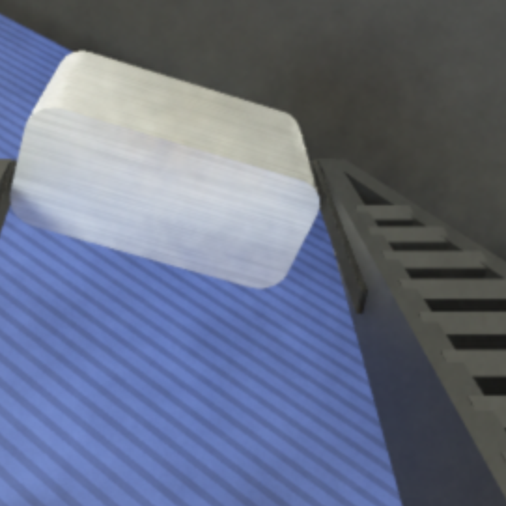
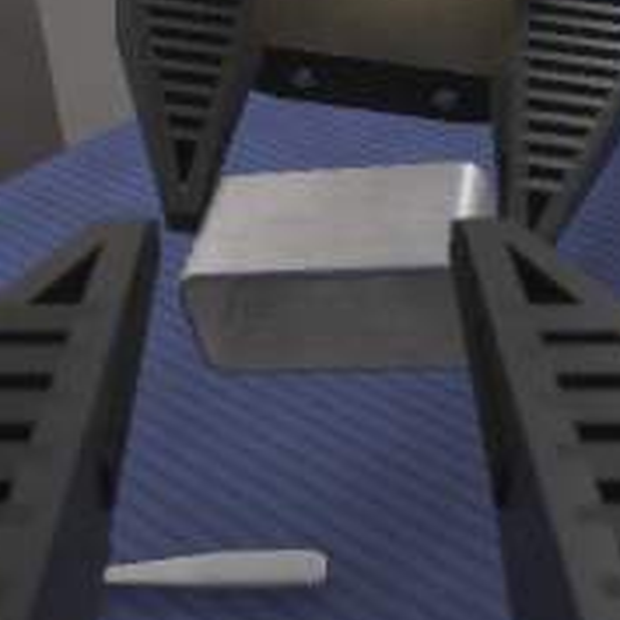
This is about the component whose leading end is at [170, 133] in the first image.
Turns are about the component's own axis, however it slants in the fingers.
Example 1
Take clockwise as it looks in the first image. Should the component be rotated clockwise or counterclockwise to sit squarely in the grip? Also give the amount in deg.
Counterclockwise, 17.0°
